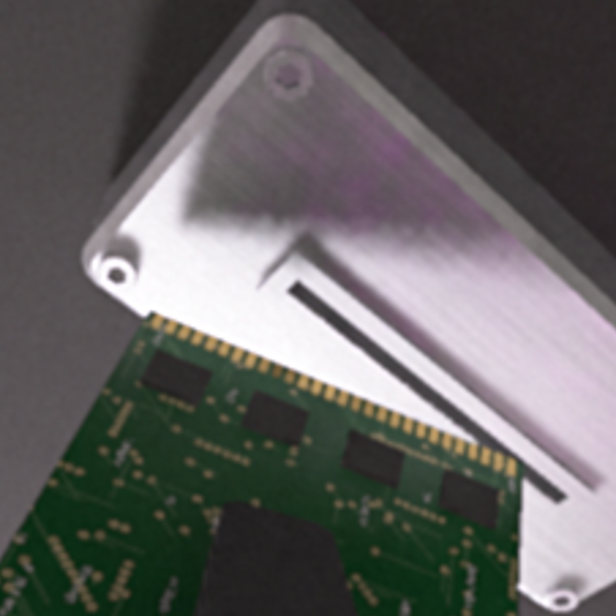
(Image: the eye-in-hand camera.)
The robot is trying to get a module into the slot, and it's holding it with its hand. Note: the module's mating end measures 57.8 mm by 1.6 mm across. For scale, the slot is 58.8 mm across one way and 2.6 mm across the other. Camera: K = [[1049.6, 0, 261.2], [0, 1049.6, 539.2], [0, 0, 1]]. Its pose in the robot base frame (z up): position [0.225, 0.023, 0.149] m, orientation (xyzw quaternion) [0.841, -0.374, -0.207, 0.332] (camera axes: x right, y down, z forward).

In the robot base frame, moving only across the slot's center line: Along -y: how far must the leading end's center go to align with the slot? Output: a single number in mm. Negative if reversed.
+16.2
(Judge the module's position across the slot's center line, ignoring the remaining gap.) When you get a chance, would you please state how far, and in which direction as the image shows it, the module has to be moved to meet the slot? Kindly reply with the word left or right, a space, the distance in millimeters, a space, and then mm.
right 14.7 mm
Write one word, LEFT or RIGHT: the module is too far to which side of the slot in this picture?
LEFT
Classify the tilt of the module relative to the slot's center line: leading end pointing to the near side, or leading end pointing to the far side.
Far side
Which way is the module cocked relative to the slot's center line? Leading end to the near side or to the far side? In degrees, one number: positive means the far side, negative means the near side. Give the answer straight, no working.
+5
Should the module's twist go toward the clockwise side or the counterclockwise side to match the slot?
clockwise
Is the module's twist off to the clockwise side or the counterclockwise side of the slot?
counterclockwise
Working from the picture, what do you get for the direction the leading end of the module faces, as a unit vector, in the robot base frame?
[0.01, -0.14, -0.99]
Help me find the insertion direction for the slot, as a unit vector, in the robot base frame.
[0.00, 0.00, -1.00]
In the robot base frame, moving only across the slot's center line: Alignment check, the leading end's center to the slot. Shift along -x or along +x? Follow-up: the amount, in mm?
+x, 4.2 mm
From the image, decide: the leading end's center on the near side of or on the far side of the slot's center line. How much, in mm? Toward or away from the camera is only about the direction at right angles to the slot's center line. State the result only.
Near side, 8.1 mm
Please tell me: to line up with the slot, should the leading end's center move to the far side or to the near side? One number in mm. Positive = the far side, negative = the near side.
+8.1
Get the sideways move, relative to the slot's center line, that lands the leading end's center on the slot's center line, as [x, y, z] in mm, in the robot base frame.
[4.2, -16.2, 0.0]
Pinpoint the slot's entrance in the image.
(437, 401)
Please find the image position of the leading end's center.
(337, 390)
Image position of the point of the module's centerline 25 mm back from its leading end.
(307, 497)
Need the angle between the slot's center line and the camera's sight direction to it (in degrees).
38°
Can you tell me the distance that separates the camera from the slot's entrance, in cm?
16.3 cm
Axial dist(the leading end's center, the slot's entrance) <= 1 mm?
No
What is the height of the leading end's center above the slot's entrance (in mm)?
8.1 mm
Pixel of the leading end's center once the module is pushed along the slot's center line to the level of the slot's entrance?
(340, 356)
